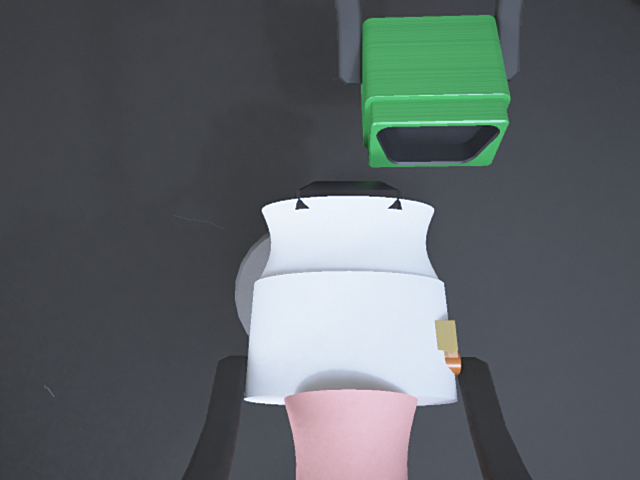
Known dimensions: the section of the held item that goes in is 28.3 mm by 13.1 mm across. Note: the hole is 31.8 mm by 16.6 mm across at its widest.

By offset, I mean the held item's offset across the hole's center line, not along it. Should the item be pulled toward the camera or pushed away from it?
pulled
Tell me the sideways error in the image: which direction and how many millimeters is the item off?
Left, 24.7 mm
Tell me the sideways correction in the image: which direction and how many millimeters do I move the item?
Right, 24.7 mm
